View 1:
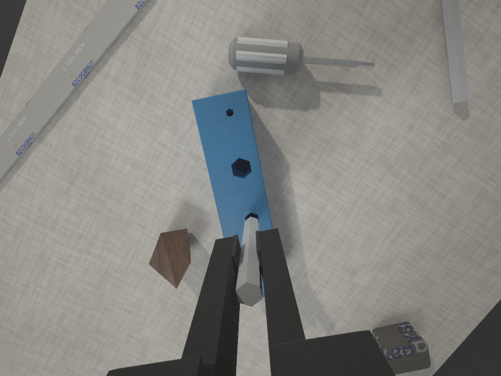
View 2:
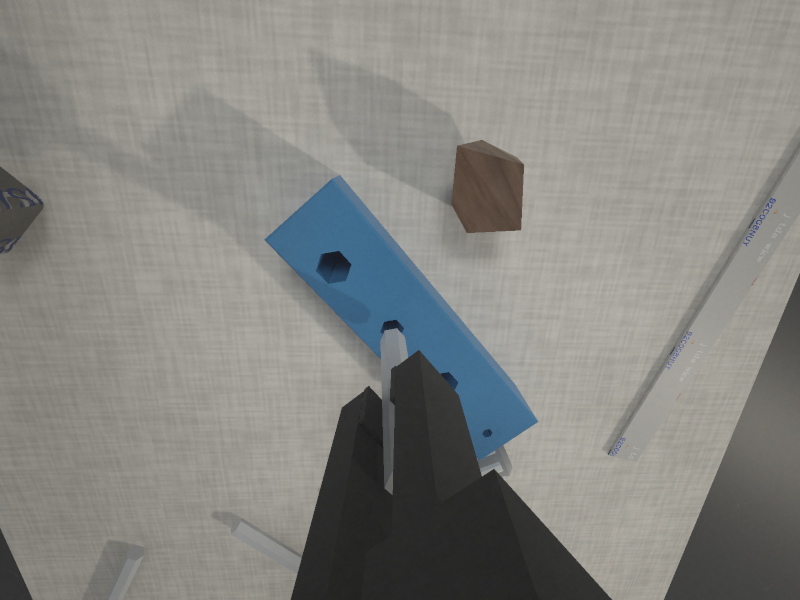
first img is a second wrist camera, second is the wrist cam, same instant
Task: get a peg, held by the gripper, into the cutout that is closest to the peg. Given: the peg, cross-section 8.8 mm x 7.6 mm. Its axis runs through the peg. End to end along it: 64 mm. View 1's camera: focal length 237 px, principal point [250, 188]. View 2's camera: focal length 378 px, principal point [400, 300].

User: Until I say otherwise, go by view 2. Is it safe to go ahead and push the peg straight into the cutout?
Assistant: Yes. It's lined up and straight, so push it straight in.
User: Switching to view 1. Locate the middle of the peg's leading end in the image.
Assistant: [252, 223]
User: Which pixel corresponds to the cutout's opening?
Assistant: [252, 219]
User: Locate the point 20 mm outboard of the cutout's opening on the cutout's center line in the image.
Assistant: [251, 232]
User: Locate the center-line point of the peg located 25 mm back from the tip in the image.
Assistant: [251, 241]
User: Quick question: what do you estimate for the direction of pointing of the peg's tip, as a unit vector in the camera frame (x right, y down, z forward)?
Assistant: [0.02, -0.19, 0.98]
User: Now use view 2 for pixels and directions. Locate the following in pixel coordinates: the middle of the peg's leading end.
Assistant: [392, 339]
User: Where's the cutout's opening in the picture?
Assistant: [391, 330]
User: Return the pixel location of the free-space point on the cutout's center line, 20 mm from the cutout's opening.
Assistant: [394, 356]
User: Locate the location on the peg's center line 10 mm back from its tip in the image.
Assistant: [393, 352]
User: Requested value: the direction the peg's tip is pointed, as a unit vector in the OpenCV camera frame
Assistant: [-0.06, -0.35, 0.94]
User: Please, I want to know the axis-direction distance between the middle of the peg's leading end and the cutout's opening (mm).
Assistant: 7
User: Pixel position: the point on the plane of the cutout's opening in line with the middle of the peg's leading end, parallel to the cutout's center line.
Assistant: [391, 330]
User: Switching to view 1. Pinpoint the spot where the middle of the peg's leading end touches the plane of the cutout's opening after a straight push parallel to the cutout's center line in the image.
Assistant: [252, 219]
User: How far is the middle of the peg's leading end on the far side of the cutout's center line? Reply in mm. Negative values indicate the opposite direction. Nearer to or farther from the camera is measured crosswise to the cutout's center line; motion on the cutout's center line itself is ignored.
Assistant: 0
